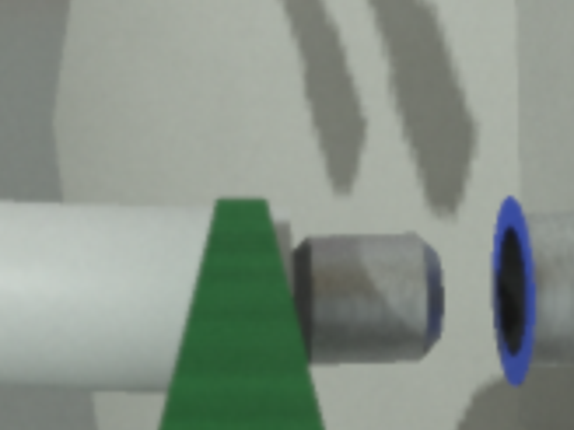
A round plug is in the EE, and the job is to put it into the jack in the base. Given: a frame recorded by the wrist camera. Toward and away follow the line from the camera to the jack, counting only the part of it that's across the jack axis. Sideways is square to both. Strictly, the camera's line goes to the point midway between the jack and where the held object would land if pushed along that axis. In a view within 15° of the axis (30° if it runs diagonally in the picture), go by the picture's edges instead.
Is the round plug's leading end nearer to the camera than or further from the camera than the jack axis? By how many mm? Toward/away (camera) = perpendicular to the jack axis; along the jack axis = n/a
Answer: nearer, 0.1 mm

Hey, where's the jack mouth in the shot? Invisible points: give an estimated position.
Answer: [511, 291]

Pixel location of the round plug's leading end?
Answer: [436, 296]

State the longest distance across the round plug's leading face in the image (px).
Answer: 90 px

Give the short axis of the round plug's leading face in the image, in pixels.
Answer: 15 px

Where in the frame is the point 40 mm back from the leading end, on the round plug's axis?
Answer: [14, 294]

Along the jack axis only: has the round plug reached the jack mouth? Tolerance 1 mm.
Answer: no

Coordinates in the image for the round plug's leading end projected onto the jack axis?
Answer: [436, 295]

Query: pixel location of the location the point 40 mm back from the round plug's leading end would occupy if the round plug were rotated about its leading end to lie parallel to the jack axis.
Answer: [14, 294]
